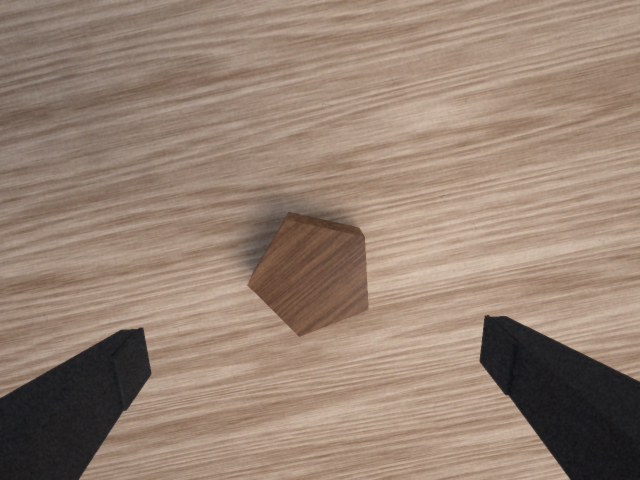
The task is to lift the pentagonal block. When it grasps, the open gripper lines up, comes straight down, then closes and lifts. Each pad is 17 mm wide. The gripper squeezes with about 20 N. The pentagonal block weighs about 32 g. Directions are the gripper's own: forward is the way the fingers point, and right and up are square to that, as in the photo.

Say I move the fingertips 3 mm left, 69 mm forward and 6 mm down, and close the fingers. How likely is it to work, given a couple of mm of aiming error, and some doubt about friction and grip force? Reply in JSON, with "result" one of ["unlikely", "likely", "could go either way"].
{"result": "could go either way"}
